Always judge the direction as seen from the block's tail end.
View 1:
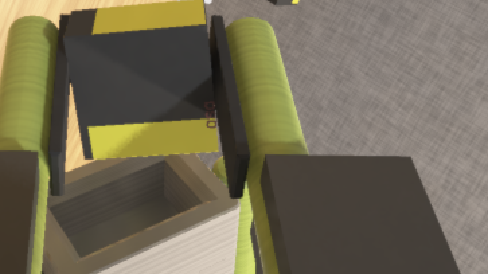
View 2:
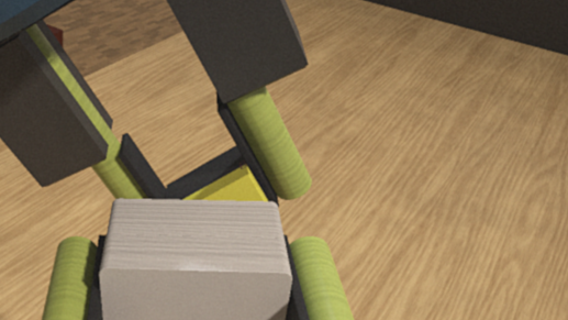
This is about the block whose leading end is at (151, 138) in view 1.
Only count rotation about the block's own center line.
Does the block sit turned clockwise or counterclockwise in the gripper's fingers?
Clockwise

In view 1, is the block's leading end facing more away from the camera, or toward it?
Away
